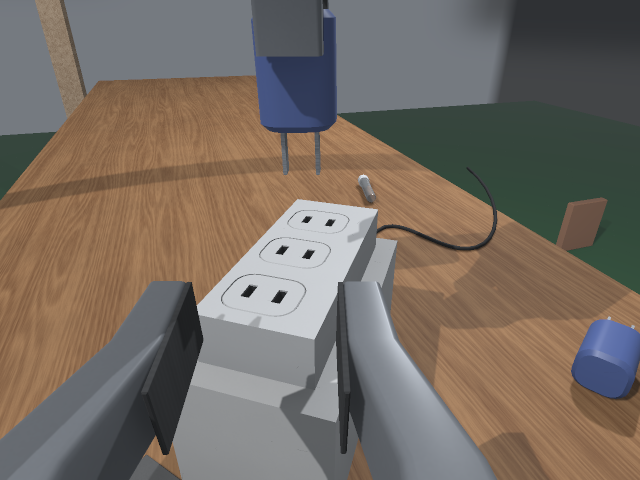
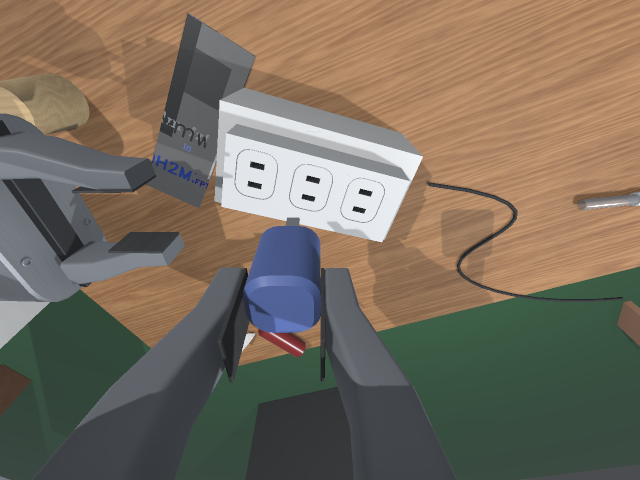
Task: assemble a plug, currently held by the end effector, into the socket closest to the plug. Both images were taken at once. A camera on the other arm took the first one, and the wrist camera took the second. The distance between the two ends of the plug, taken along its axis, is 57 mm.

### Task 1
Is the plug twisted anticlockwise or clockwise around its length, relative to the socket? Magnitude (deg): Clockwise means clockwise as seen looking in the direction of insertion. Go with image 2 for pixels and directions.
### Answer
Anticlockwise, 14°

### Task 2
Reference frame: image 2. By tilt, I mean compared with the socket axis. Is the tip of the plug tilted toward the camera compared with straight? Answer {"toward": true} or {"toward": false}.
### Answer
{"toward": false}

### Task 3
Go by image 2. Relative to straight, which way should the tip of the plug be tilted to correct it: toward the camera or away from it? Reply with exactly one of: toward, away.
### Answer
toward

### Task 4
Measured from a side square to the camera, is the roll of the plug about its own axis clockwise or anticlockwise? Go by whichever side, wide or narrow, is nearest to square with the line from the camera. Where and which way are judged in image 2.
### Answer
Anticlockwise

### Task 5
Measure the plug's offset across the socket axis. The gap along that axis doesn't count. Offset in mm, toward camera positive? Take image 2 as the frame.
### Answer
-5.6 mm

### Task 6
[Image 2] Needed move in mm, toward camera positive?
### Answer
5.6 mm

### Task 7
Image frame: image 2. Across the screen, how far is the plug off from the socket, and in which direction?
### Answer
6.6 mm to the left

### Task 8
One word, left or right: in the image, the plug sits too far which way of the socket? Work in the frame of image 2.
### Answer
left
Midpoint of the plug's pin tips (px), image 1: (302, 172)
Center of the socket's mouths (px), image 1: (295, 251)
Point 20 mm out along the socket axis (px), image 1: (294, 211)
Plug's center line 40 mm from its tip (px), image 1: (296, 63)
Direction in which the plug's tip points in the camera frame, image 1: [0.02, 0.89, 0.46]
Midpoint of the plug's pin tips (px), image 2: (294, 229)
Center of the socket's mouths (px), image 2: (310, 188)
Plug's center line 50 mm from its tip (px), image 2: (284, 297)
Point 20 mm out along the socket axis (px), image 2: (309, 203)
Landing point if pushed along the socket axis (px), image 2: (299, 195)
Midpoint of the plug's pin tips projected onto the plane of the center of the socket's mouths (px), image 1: (304, 260)

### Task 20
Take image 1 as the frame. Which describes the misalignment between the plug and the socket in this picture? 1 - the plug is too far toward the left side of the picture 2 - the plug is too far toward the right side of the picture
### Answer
2

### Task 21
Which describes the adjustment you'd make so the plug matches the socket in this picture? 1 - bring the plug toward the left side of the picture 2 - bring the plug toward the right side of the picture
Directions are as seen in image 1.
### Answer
1
